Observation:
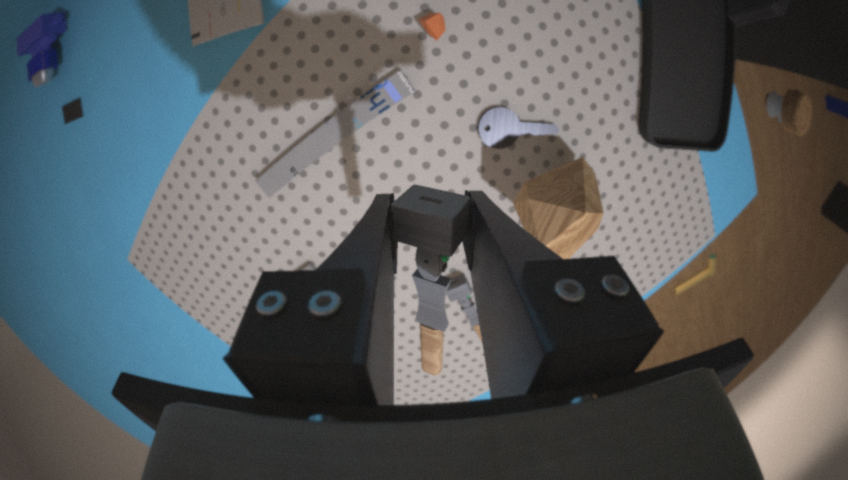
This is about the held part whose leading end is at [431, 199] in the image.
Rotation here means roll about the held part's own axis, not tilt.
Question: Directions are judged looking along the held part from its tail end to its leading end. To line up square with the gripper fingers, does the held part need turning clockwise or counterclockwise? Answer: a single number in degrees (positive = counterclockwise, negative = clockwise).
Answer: -29
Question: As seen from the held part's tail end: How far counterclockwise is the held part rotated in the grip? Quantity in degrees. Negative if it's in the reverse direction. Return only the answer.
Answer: 29
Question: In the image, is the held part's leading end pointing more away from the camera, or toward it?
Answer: Toward
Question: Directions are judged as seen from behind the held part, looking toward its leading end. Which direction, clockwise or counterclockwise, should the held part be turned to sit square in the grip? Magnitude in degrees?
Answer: Clockwise, 29°
